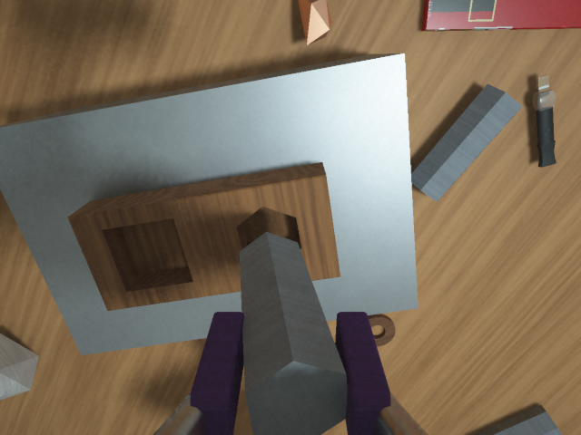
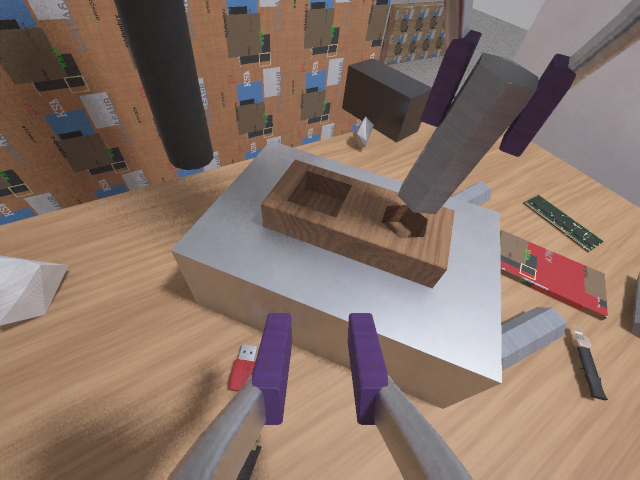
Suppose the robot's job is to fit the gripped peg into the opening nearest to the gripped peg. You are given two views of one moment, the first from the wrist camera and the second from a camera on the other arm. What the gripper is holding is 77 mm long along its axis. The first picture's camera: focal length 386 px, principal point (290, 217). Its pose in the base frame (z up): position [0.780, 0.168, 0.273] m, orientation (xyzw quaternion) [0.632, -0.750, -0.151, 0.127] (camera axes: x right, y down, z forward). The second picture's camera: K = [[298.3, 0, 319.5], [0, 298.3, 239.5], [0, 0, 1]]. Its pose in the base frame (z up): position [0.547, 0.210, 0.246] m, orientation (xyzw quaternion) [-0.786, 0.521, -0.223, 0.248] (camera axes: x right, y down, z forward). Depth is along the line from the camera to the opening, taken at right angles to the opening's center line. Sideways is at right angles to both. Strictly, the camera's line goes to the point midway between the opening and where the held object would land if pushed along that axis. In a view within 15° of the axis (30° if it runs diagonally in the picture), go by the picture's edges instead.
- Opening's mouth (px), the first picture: (269, 237)
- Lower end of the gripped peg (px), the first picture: (270, 261)
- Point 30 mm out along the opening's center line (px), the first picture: (265, 269)
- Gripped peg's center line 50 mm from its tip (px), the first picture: (285, 336)
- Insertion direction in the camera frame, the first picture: [0.00, -0.39, 0.92]
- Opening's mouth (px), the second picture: (404, 220)
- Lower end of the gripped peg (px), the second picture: (418, 197)
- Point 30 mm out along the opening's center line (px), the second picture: (420, 187)
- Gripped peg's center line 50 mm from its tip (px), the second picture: (469, 127)
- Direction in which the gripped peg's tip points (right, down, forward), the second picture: [-0.22, 0.56, 0.80]
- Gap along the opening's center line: 22.9 mm
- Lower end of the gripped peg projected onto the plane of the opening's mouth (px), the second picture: (407, 222)
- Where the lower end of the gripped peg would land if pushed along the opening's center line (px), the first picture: (272, 238)

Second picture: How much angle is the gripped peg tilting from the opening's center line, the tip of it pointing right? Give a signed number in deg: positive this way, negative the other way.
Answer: -8

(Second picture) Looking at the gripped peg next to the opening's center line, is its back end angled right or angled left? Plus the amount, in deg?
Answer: Right, 8°

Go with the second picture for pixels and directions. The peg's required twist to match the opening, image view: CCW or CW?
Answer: CCW

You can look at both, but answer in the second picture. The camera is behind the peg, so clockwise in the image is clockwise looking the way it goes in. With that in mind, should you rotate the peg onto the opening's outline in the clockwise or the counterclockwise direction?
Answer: Rotate it in the counterclockwise direction.

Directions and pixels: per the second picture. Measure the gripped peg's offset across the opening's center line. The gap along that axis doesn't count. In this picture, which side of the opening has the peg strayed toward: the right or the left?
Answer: It has strayed toward the right.

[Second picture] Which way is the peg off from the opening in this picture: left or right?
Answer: right
